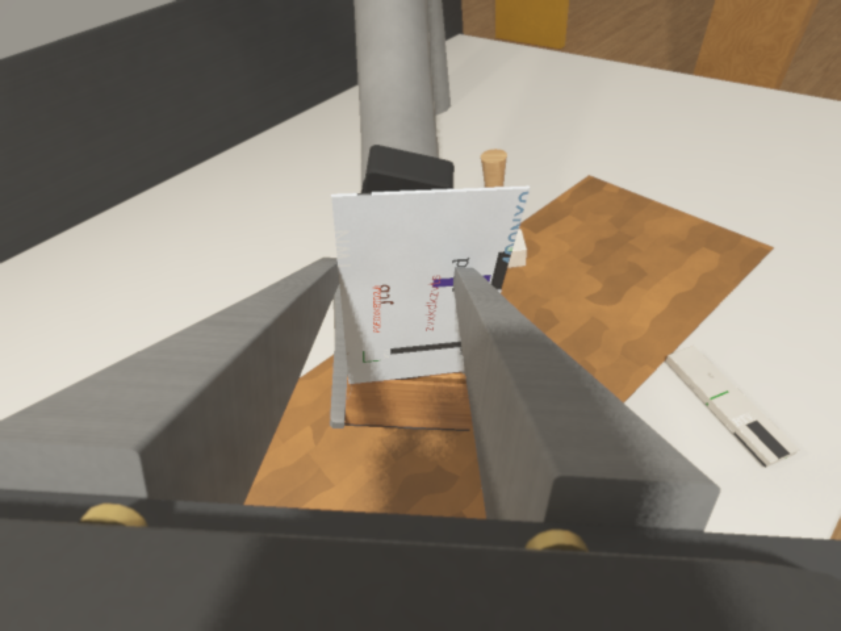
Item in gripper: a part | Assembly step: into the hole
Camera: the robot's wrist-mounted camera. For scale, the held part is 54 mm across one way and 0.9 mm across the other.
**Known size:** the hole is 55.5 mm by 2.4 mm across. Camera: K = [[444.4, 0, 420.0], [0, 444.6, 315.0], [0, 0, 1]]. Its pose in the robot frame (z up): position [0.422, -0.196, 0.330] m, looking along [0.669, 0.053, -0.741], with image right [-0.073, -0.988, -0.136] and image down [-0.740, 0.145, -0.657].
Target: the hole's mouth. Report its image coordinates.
(420, 377)
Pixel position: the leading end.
(415, 375)
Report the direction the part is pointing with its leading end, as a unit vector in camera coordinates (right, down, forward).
[-0.07, 0.67, 0.74]
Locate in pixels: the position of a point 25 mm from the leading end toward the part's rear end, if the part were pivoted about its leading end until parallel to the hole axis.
(425, 337)
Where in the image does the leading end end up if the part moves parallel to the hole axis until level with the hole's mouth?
(414, 379)
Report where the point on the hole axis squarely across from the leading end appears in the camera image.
(421, 374)
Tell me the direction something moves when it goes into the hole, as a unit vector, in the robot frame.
[0.00, 0.29, -0.96]
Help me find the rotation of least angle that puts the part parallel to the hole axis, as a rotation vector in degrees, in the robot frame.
[5, 0, 0]
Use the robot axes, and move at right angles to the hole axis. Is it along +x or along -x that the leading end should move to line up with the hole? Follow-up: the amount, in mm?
1.0 mm +x
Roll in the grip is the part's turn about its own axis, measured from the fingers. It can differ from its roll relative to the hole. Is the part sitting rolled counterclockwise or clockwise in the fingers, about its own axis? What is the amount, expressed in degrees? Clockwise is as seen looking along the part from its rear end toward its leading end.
12° counterclockwise
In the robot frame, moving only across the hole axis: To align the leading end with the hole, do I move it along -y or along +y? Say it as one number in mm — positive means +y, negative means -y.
-2.3
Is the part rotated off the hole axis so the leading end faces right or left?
right
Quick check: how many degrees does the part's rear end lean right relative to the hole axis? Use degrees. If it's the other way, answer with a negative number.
-5
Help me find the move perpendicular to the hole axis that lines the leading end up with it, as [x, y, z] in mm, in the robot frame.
[1.0, -2.3, -0.7]
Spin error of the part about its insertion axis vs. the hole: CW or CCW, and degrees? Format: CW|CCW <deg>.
CCW 9
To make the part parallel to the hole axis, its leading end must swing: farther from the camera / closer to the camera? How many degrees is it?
1° closer
